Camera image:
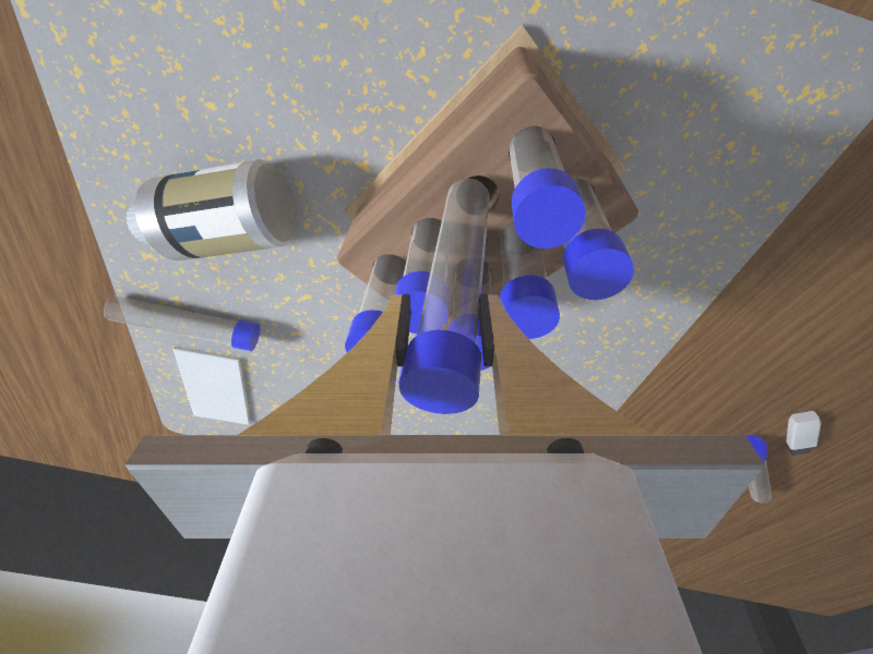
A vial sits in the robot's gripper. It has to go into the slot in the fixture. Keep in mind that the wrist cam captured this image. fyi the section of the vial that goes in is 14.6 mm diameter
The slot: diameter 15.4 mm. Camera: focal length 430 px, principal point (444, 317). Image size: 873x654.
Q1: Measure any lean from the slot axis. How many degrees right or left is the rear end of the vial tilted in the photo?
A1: 4° left.
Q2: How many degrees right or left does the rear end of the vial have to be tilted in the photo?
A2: 4° right.
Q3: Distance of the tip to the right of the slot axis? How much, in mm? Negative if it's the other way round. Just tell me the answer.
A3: -3.3
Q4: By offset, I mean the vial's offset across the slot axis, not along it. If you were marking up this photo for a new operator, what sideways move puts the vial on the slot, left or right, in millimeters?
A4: Right, 3.3 mm
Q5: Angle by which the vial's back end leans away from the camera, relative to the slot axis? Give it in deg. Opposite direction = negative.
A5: 4
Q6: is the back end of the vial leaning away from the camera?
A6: yes
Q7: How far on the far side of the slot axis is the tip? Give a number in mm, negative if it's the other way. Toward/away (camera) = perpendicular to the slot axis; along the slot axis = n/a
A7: -1.7
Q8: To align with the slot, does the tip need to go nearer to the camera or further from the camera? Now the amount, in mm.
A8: 1.7 mm further
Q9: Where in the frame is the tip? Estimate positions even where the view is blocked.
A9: (468, 196)
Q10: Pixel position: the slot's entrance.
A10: (477, 196)
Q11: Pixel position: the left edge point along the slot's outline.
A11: (456, 196)
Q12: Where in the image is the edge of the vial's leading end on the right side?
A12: (487, 196)
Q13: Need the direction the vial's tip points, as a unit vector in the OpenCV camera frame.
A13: [0.12, -0.71, 0.69]
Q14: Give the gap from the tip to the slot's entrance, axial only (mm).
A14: 3.7
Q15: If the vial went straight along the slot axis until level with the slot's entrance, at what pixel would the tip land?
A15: (468, 191)
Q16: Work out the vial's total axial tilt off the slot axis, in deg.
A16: 5
